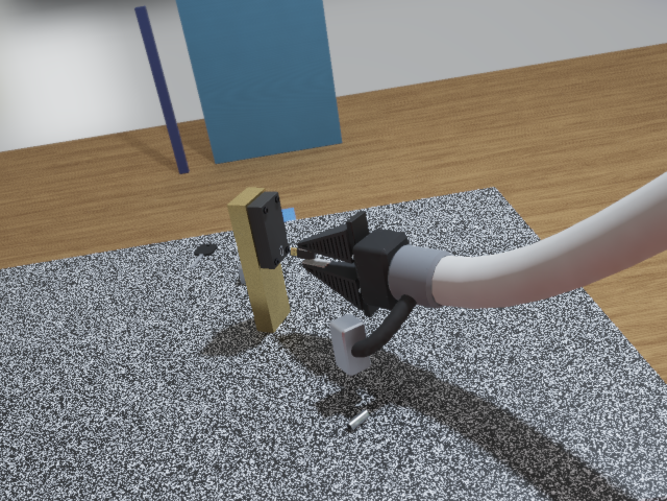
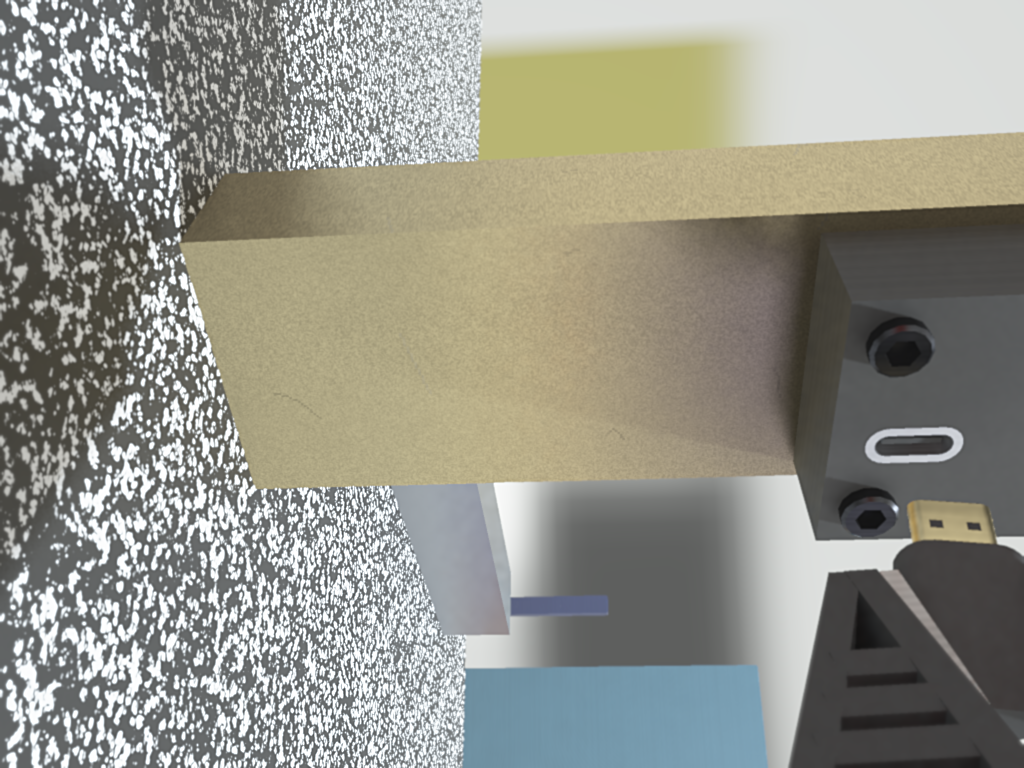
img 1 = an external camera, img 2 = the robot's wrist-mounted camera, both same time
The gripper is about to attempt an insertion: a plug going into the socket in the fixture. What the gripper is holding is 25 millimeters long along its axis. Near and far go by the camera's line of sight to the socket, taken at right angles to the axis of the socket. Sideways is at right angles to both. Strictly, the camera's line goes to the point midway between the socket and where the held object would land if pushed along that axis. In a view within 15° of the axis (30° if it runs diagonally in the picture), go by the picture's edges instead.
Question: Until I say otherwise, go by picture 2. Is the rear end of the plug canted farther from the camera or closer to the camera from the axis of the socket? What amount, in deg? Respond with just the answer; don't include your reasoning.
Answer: 3° farther
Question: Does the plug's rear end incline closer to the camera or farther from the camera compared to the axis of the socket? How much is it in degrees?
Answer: 3° farther
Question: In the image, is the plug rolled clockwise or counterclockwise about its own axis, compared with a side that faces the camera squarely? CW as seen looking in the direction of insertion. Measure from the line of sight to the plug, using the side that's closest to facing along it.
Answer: Clockwise
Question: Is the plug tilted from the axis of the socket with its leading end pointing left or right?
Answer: Right
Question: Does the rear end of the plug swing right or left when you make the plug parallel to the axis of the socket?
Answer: Right
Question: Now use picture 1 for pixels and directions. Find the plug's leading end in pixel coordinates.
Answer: (291, 251)
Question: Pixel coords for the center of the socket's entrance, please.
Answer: (281, 251)
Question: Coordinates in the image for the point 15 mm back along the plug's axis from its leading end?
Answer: (305, 253)
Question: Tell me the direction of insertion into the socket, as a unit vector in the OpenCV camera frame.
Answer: [-0.92, -0.07, 0.39]
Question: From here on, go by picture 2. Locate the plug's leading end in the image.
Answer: (947, 507)
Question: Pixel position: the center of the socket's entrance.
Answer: (913, 445)
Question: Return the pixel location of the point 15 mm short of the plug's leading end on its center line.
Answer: (971, 629)
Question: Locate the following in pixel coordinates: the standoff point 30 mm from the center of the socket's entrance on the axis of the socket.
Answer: (1008, 658)
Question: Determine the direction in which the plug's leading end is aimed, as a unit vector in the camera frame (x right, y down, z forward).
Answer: [0.16, -0.69, 0.71]
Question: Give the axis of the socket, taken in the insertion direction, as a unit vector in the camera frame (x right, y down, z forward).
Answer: [0.04, -0.59, 0.80]
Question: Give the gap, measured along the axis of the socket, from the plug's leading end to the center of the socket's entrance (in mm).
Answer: 10.4
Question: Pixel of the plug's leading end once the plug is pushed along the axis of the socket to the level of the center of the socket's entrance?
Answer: (919, 444)
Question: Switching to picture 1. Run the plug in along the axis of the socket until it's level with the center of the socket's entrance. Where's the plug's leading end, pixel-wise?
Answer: (281, 250)
